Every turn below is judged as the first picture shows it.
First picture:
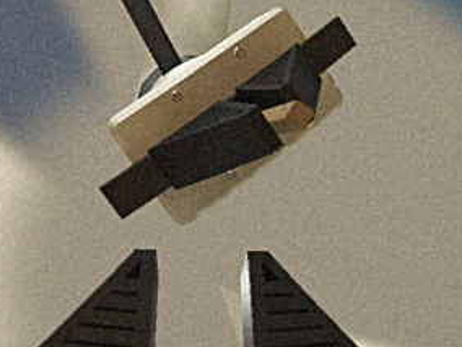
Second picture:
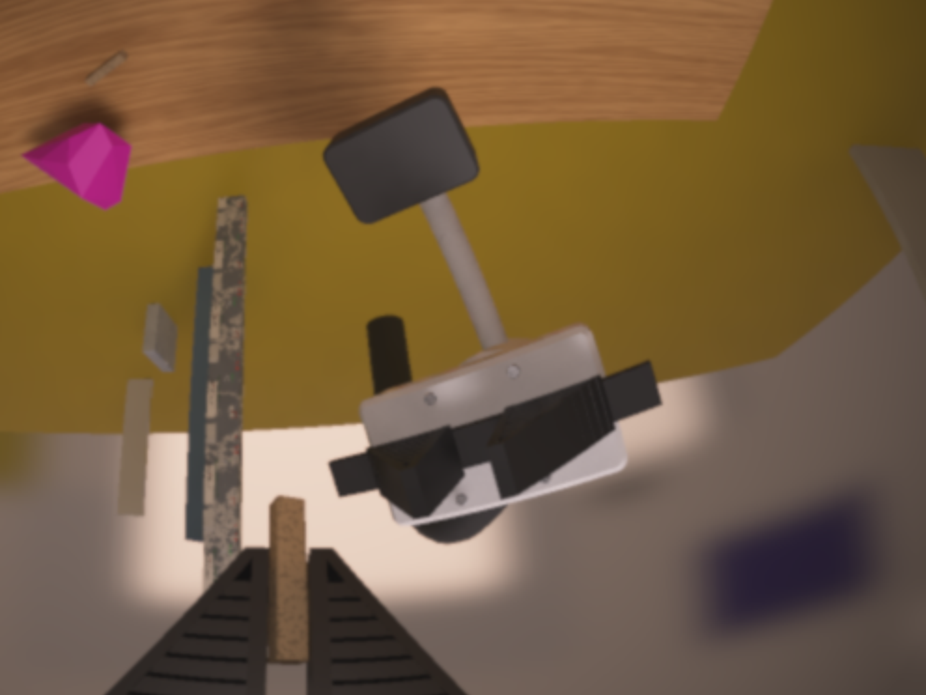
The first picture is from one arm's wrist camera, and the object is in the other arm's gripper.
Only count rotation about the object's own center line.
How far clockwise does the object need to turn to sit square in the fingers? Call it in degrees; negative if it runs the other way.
19
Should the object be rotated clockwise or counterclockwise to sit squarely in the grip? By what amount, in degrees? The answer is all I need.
clockwise, 19°
